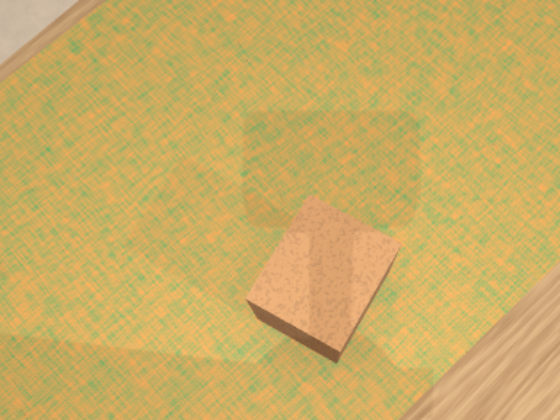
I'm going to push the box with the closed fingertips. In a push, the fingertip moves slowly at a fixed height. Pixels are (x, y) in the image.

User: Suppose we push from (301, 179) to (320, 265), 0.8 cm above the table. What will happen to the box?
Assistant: It slides along with almost no turn.

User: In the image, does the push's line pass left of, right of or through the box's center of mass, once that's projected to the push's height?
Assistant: Through it

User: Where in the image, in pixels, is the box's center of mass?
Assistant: (323, 284)
